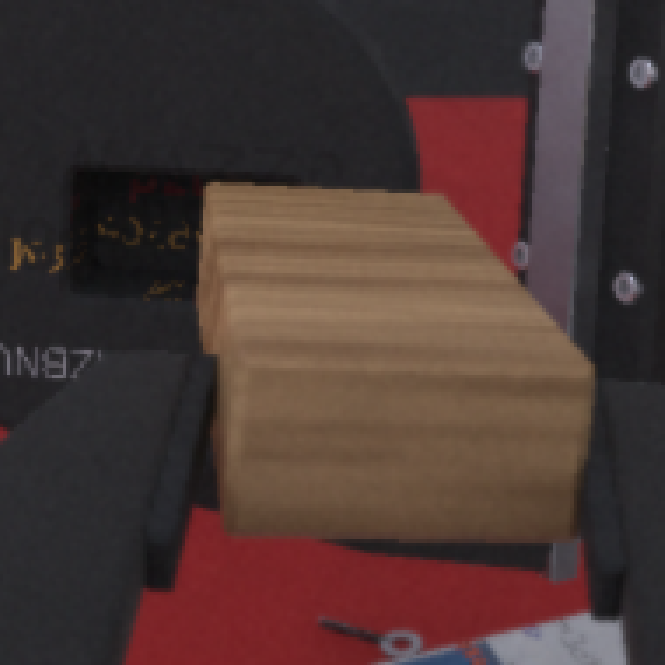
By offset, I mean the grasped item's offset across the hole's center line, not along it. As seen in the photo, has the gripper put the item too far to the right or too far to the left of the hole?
It has put it too far to the right.
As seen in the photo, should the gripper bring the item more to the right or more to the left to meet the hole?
It should bring it more to the left.
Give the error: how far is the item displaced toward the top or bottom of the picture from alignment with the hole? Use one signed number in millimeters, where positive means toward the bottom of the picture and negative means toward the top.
-3 mm
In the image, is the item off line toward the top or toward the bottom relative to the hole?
Toward the top
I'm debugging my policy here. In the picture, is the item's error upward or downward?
Upward
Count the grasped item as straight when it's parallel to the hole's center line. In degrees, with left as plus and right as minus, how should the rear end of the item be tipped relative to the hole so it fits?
+10°
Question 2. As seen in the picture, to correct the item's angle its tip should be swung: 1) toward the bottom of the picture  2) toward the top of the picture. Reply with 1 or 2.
1
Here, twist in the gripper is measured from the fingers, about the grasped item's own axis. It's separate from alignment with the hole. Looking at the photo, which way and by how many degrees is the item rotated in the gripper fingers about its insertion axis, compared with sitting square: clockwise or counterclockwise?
clockwise, 2°
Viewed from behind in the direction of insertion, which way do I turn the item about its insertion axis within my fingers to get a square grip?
Anticlockwise
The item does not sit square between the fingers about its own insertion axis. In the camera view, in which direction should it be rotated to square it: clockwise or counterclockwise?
Counterclockwise
